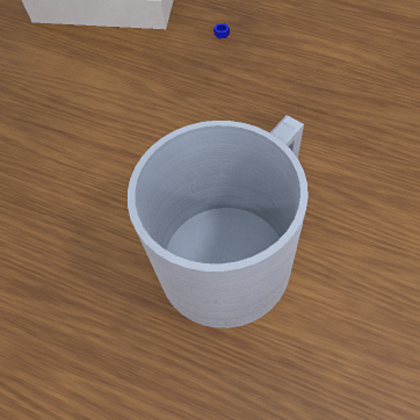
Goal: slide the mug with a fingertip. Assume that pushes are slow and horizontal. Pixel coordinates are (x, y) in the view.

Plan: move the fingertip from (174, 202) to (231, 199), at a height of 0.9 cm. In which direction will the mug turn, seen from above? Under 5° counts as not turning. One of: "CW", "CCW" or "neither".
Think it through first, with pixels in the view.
In the view, it goes mostly right.
The center of mass is at (229, 229). Projected to the push's height, it's at (230, 249).
The push's line passes above the center of mass.
Pushing right, above the center of mass, turns it clockwise.
Answer: CW
